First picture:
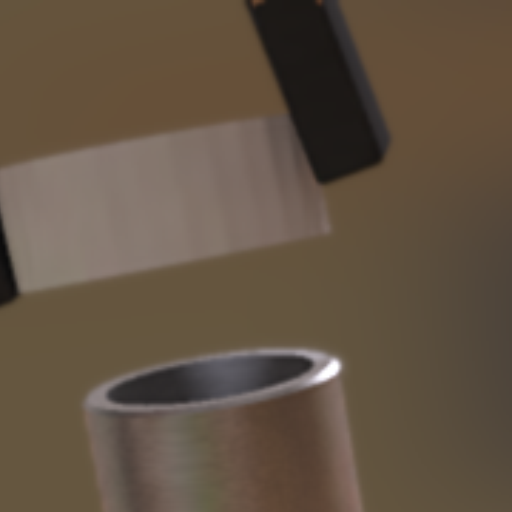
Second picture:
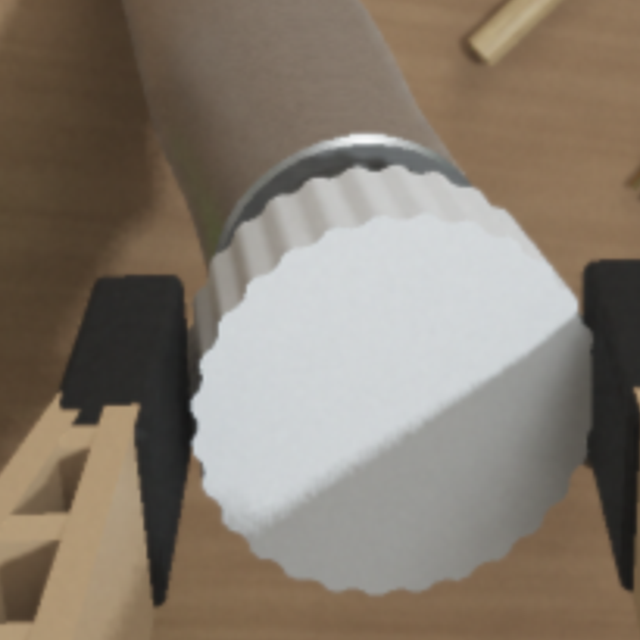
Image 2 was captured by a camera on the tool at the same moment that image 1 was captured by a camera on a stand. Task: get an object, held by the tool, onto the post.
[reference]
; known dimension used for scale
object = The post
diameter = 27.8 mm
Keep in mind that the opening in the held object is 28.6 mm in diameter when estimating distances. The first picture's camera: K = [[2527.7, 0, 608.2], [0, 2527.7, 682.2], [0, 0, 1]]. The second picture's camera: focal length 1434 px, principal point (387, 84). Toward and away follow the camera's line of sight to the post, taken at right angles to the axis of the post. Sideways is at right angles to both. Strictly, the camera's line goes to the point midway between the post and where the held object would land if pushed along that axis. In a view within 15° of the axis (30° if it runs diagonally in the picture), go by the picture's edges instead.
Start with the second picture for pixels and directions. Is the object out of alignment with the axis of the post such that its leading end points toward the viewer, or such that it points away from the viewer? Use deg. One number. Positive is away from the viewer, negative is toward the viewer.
8

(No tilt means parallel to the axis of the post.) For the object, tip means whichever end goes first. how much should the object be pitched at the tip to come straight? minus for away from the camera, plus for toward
+8°

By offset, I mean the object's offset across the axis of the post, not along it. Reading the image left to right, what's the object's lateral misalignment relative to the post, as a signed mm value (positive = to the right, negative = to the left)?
-1 mm

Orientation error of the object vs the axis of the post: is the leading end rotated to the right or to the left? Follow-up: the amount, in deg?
Right, 1°
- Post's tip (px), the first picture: (210, 378)
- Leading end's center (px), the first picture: (176, 262)
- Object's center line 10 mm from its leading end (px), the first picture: (155, 168)
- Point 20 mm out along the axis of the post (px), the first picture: (177, 194)
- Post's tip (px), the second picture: (355, 269)
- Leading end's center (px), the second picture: (374, 345)
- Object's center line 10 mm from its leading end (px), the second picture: (394, 396)
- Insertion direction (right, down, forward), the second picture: [-0.24, -0.36, 0.90]
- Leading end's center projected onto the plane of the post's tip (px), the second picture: (343, 275)
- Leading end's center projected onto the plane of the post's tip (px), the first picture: (197, 381)
